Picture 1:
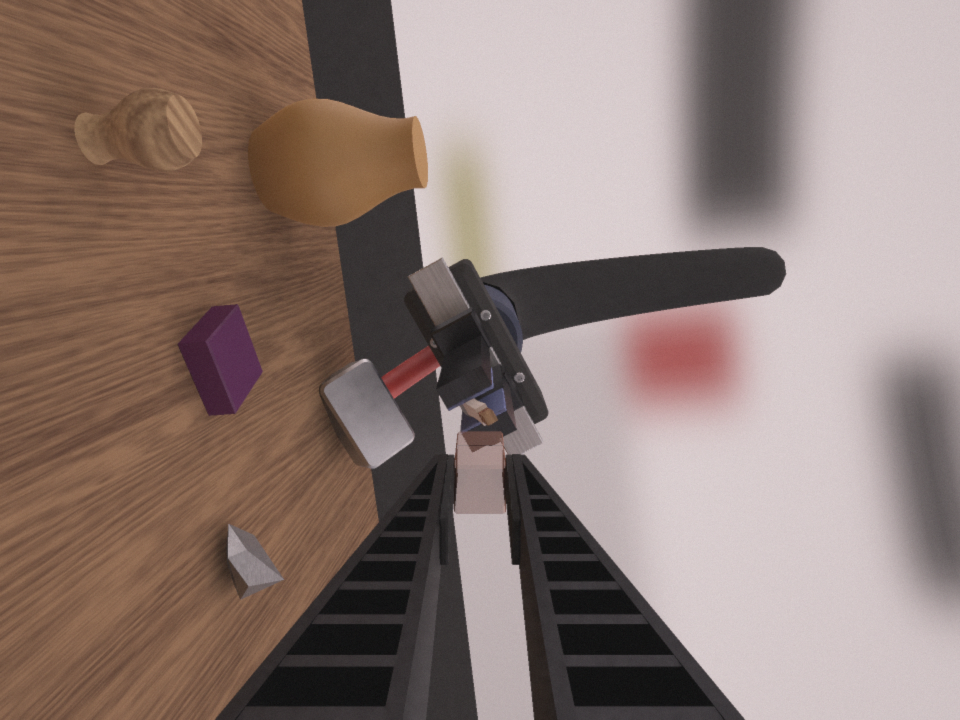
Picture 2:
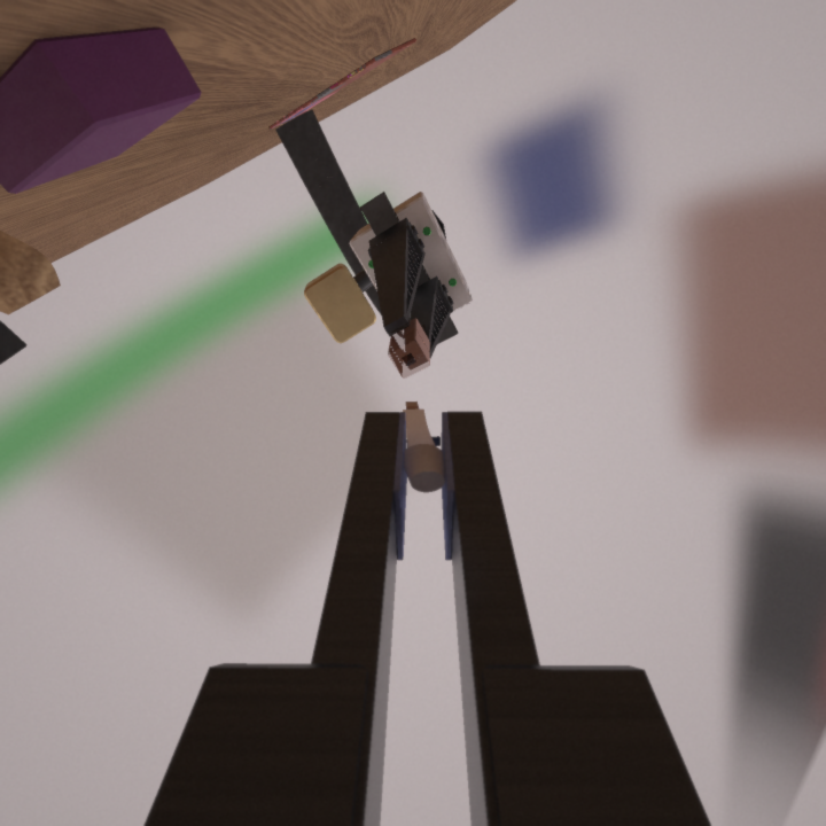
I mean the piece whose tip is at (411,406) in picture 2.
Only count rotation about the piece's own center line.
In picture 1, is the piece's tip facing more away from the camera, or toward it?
toward
